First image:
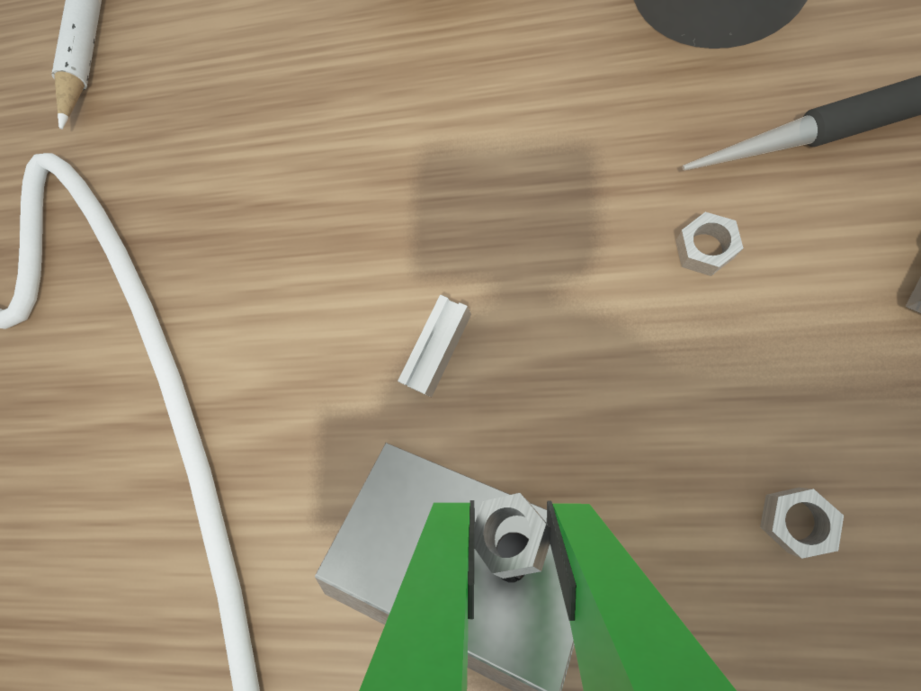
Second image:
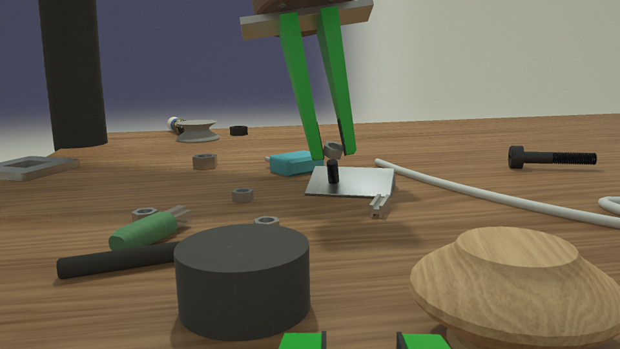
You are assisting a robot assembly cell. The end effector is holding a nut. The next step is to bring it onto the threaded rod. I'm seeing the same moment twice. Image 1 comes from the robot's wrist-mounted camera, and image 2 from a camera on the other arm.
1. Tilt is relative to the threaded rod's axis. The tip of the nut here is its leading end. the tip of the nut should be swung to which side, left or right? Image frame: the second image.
right
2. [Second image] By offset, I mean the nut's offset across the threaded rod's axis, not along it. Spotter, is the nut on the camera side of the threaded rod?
Yes
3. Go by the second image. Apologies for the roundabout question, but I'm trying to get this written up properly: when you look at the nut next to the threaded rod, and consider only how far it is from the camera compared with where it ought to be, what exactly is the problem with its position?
It's too close to the camera
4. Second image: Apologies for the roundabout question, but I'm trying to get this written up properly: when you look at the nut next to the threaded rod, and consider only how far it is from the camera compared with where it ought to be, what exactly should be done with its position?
Move it farther from the camera
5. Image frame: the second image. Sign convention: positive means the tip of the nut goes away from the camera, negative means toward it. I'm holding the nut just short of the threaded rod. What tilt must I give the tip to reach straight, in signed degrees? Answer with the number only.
3
